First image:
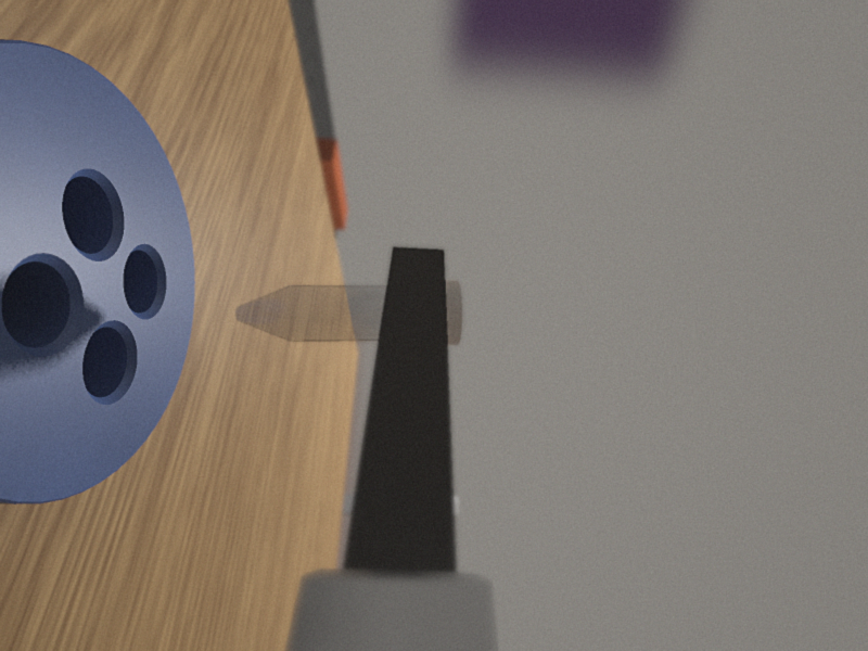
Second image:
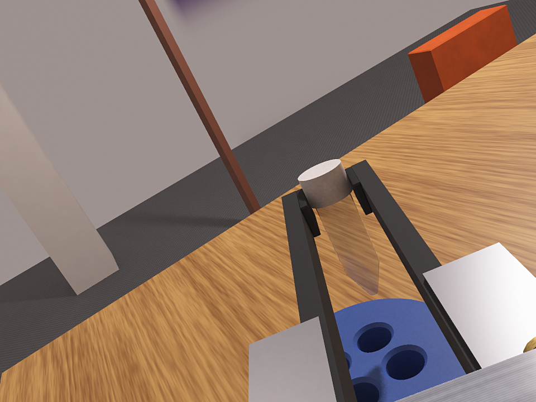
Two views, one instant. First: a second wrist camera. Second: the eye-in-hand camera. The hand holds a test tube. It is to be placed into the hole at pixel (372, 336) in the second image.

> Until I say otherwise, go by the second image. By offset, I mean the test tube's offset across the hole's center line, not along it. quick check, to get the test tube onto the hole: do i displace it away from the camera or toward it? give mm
away from the camera, 0.6 mm
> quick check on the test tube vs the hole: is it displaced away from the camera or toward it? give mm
toward the camera, 0.6 mm
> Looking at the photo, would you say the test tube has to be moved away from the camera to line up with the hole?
Yes
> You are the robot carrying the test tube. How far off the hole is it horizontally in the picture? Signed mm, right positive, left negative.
+7.0 mm
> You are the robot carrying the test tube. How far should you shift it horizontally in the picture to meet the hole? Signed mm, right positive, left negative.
-7.0 mm
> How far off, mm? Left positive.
-7.0 mm
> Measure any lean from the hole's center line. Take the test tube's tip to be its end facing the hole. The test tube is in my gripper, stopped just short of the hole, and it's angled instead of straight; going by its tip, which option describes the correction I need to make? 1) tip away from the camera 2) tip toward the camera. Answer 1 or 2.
1
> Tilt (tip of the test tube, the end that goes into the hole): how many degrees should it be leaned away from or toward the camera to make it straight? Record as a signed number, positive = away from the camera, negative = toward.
5°
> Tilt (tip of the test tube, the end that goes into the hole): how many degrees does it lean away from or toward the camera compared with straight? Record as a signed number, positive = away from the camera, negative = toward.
-5°
